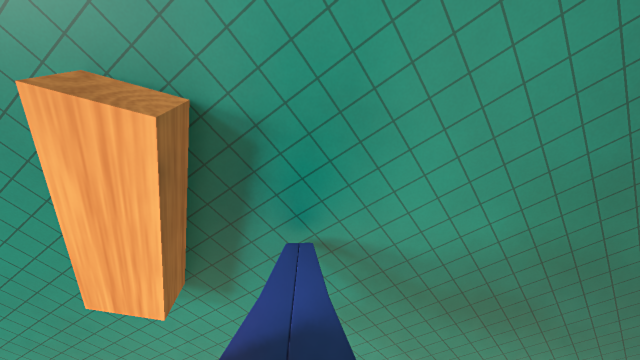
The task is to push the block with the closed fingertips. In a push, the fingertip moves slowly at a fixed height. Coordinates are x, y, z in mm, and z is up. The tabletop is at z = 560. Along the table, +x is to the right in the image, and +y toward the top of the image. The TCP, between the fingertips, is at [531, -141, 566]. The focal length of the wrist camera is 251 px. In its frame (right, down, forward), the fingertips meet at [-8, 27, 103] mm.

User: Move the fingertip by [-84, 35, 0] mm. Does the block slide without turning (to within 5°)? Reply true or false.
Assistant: false

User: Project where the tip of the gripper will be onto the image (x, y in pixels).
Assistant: [48, 170]

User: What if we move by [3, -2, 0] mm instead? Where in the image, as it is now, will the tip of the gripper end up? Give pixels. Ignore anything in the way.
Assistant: [306, 249]

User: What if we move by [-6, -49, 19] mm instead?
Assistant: [287, 357]

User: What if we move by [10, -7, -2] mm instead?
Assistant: [323, 253]

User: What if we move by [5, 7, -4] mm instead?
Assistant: [312, 225]

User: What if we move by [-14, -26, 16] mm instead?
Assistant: [266, 321]
